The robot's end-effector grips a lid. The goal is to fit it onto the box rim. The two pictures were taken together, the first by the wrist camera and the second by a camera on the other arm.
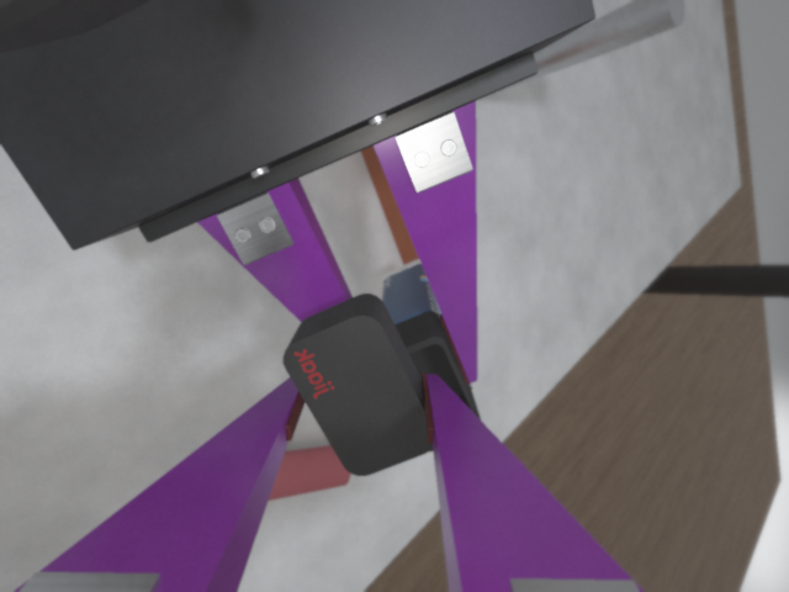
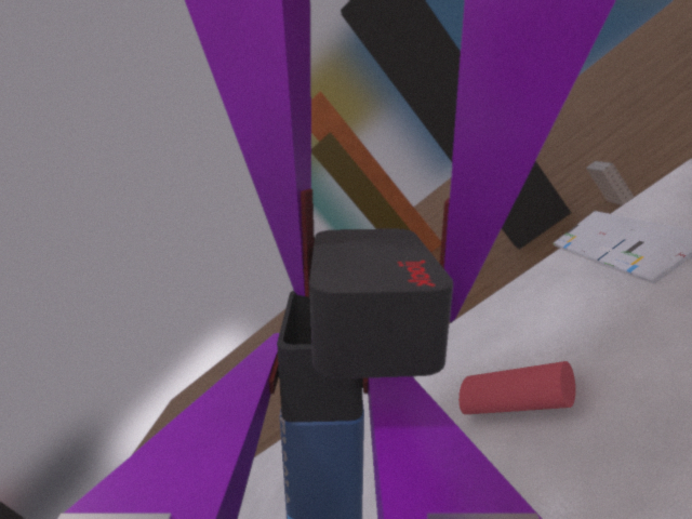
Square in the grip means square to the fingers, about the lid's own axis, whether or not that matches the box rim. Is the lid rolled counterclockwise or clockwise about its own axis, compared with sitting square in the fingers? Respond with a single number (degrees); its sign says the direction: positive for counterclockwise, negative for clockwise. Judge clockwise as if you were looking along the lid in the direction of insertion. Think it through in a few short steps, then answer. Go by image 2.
Across its leading end, its midline runs from [315, 324] to [425, 322]
Square in the fingers, that would run from [321, 313] to [425, 334]
So it's rolled about 26° counterclockwise
Final answer: 26
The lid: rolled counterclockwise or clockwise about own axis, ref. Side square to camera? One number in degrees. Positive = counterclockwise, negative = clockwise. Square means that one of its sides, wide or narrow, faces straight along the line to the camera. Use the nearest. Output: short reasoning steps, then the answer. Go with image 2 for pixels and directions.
Across its leading end, its midline runs from [315, 324] to [425, 322]
Square to the camera, that would run from [315, 321] to [426, 325]
So it's rolled about 6° counterclockwise
Final answer: 6
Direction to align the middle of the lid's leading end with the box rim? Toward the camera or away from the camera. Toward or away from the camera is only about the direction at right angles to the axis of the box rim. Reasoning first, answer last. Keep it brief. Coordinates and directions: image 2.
Image 2: leading end at [370, 323], box rim at [322, 314]
Image 1: leading end at [366, 368], box rim at [431, 397]
Let g be the gap along the axis, d the offset away from image 2's camera, and s the offset to the right in image 2
s ≈ 13.4 mm
In image 2 it looks -2.6 mm out along the axis: 0.89 g + 0.45 d - 0.03 s = -2.6
In image 1 it looks -10.8 mm out along the axis: 0.53 g + 0.82 d + 0.2 s = -10.8
Solving: g = 8.7 mm, d = -22.0 mm
Final answer: Away
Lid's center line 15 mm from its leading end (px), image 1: [362, 394]
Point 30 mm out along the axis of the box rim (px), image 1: [440, 457]
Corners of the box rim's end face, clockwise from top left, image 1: [374, 360], [441, 333], [485, 431], [423, 454]
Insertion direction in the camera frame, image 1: [0.00, -0.32, 0.95]
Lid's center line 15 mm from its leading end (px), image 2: [371, 266]
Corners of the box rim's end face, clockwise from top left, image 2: [290, 289], [355, 288], [364, 348], [275, 349]
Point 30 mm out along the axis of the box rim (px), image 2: [319, 218]
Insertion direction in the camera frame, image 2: [0.00, 0.95, 0.32]
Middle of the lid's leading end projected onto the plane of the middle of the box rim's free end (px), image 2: [370, 353]
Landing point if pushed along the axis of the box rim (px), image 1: [368, 356]
